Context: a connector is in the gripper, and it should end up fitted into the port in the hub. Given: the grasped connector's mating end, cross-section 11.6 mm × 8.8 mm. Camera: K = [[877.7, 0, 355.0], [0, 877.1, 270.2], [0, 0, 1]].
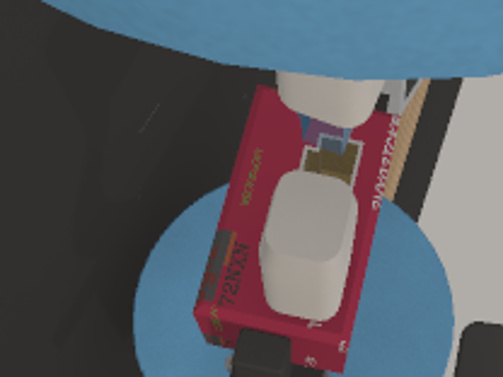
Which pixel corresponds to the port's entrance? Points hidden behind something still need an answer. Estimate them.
(334, 169)
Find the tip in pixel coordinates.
(335, 117)
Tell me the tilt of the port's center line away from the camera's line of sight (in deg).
24°
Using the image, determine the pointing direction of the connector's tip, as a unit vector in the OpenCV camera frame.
[-0.04, 0.27, 0.96]
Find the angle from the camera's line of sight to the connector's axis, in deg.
26°
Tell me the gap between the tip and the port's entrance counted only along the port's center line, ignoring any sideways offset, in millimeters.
29.4 mm
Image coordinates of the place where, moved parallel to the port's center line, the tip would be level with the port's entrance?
(330, 190)
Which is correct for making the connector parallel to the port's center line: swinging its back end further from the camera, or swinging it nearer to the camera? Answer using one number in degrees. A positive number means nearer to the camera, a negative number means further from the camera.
-2
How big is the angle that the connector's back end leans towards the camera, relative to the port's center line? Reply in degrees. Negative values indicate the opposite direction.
2
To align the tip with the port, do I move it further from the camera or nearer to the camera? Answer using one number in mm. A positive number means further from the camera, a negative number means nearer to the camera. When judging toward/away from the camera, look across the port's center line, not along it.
4.5
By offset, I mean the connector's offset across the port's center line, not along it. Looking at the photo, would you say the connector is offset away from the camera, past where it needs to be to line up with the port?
No
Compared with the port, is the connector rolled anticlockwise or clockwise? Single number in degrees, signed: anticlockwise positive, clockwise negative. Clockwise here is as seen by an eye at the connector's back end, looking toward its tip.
-9
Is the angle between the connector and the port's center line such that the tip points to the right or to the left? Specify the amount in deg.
Right, 1°
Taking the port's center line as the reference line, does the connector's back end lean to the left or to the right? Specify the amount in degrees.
Left, 1°
